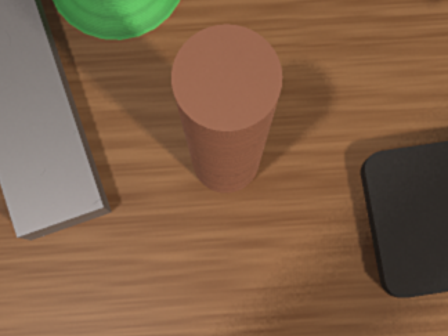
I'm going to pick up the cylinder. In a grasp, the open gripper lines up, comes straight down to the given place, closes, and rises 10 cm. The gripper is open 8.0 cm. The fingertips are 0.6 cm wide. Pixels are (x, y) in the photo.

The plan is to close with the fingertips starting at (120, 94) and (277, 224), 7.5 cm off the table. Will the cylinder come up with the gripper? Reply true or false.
false
